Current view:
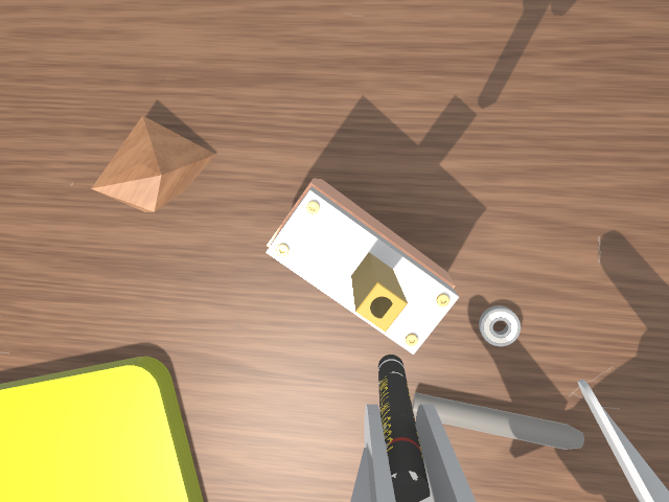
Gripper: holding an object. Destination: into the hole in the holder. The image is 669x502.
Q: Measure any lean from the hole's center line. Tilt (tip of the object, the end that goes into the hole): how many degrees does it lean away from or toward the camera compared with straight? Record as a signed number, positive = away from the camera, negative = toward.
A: 9°
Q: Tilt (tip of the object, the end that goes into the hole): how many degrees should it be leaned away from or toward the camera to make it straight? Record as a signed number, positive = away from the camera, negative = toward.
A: -9°
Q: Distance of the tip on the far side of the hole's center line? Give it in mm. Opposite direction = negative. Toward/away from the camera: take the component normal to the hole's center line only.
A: +9.7
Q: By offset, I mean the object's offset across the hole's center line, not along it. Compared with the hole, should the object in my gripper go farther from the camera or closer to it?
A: It should go closer to the camera.
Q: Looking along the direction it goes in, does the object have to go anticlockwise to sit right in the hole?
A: Yes
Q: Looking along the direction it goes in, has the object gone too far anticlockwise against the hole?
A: No
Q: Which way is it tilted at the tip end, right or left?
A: right
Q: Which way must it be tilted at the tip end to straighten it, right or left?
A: left
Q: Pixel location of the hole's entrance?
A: (381, 307)
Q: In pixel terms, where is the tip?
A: (390, 366)
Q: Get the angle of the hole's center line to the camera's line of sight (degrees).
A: 18°
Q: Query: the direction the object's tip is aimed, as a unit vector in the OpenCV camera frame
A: [0.07, -0.07, 1.00]
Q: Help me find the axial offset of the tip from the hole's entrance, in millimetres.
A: 28.9 mm
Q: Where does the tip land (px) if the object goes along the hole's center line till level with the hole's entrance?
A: (382, 334)
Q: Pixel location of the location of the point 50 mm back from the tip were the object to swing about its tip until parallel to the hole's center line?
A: (413, 460)
